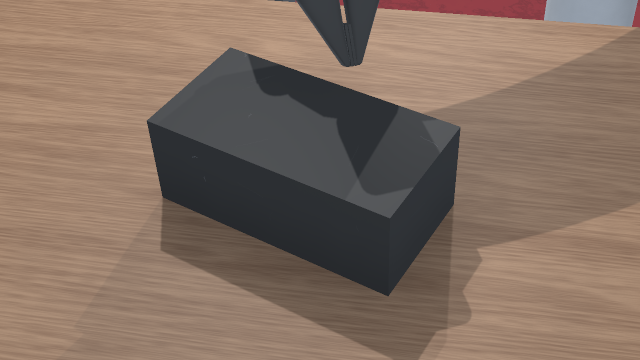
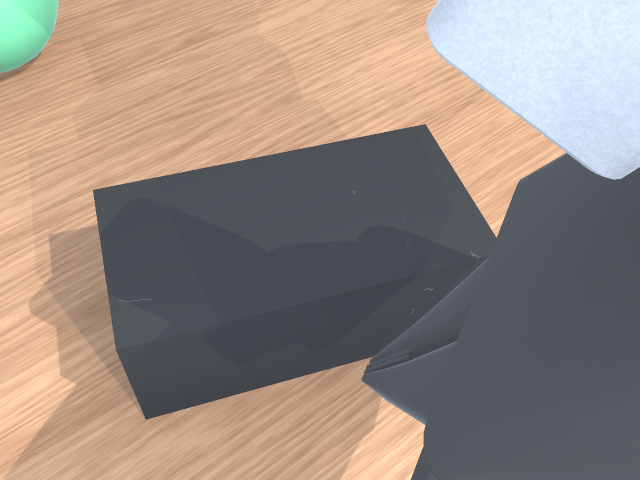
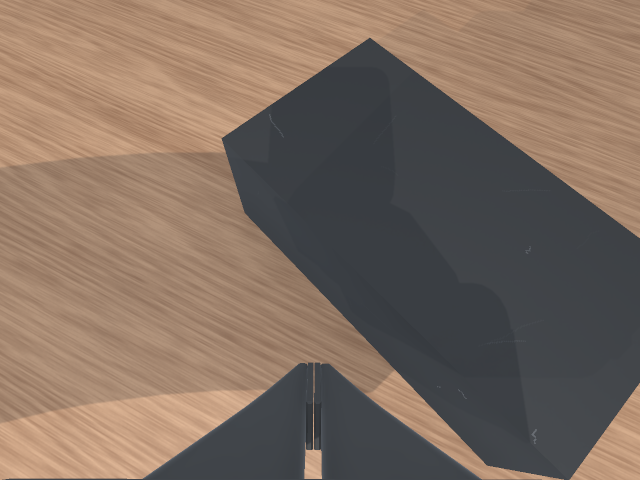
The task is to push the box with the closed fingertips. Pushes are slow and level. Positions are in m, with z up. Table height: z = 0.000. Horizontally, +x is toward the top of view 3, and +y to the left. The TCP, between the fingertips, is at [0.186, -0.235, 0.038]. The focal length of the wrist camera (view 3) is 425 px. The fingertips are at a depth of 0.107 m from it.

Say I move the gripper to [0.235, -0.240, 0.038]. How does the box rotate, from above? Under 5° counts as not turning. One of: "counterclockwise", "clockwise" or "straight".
clockwise

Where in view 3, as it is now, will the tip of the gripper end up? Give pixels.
[332, 209]

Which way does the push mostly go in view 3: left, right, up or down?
up

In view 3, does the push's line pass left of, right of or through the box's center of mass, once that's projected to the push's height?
Left of it

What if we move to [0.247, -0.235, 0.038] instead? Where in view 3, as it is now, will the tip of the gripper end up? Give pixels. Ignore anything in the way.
[315, 175]

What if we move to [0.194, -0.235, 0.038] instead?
[314, 349]

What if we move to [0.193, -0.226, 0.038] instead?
[277, 354]
